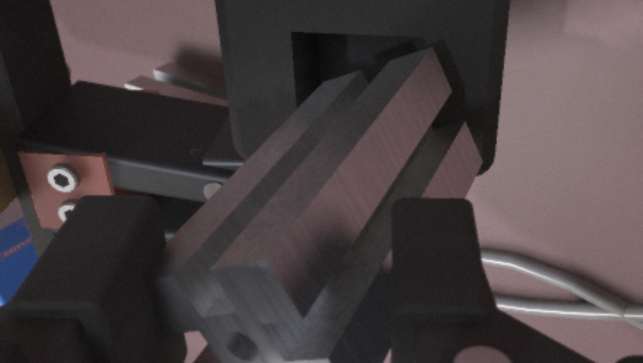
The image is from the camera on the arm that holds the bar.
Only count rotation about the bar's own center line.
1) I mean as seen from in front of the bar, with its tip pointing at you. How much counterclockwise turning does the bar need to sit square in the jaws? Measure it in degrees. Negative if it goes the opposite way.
27
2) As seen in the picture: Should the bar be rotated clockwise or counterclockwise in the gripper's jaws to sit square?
Clockwise
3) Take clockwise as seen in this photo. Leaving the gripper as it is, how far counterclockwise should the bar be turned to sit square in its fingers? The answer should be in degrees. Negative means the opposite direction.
-27
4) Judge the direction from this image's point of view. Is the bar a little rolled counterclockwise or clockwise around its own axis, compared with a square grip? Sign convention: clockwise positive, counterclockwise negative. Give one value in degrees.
-27
